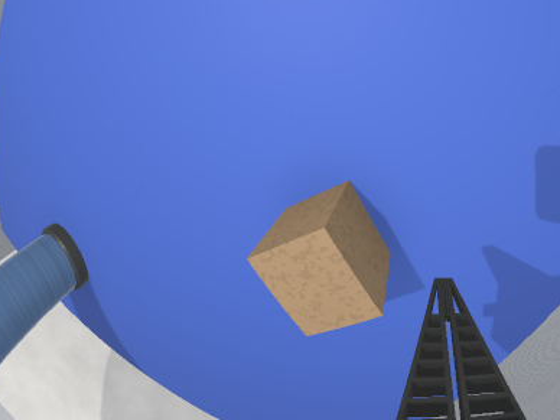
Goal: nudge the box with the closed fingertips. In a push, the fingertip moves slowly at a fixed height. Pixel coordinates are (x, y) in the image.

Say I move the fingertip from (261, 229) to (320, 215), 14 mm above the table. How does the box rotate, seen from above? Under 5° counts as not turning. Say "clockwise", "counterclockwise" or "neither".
clockwise
